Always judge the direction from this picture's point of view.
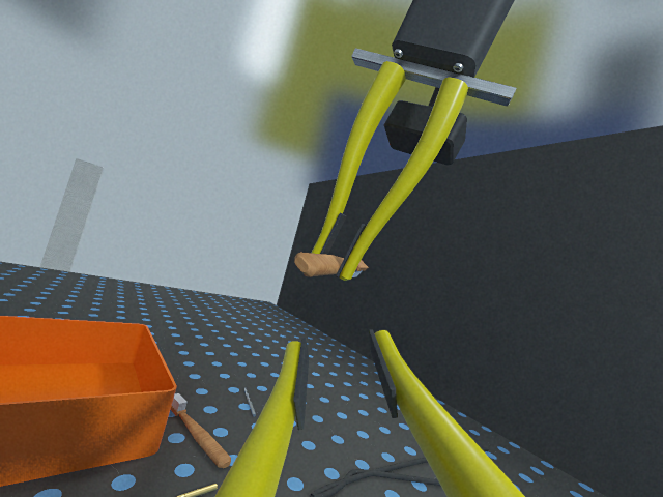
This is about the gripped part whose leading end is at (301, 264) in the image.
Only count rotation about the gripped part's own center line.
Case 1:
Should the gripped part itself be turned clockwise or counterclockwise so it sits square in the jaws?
Counterclockwise
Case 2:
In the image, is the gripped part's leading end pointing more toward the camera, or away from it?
Toward
